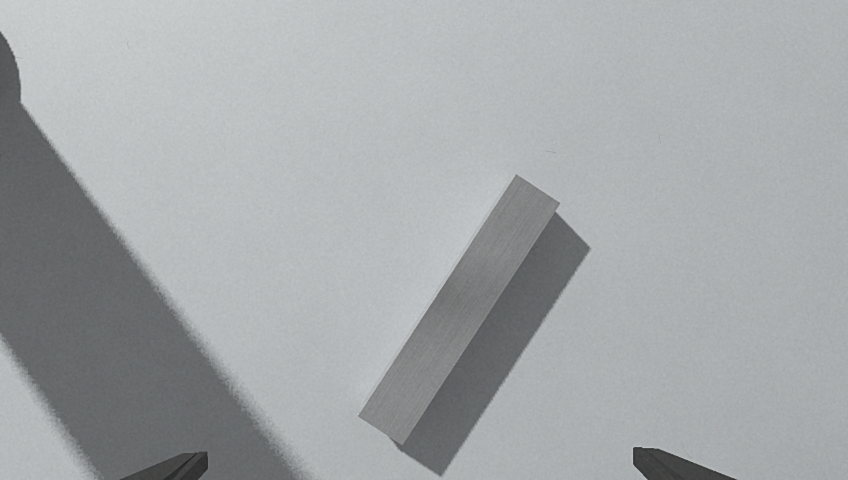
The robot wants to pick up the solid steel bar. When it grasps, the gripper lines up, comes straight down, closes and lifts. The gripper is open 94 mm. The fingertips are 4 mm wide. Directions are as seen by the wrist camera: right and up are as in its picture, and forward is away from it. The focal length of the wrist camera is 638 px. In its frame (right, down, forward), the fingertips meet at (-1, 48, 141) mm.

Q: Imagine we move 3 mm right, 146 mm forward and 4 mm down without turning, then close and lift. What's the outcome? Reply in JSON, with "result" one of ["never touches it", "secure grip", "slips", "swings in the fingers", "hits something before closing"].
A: {"result": "swings in the fingers"}

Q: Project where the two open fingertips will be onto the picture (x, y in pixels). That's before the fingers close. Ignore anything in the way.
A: (325, 356) and (533, 354)

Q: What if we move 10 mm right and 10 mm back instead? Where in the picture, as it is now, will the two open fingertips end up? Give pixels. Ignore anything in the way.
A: (240, 476) and (696, 471)

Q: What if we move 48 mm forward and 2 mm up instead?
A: (262, 398) and (580, 395)
